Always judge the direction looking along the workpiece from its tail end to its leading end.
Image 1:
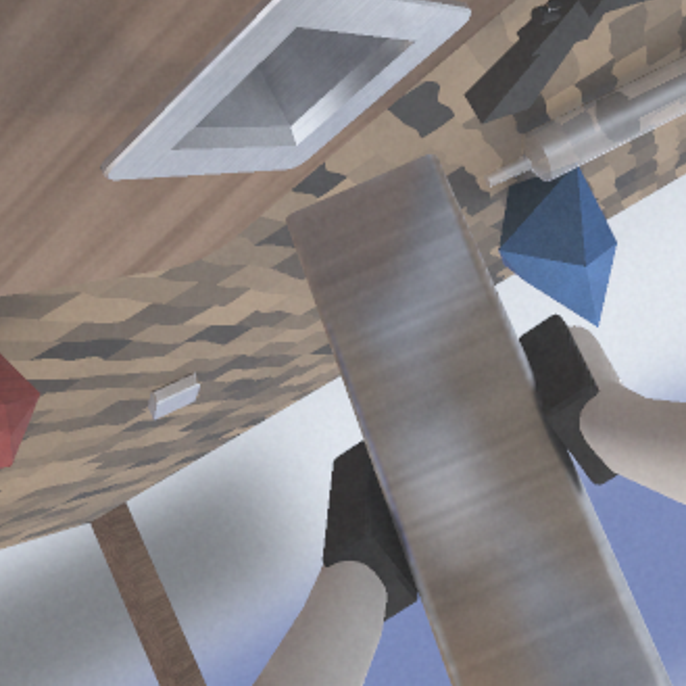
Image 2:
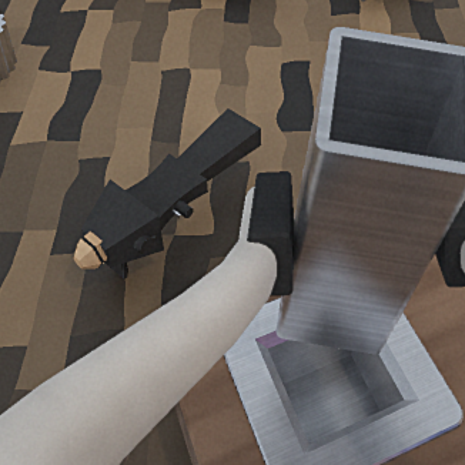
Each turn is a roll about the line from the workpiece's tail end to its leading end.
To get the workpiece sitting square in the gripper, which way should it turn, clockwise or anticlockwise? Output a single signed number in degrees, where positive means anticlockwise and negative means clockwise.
9

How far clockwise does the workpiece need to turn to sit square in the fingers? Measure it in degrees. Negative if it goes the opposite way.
-9
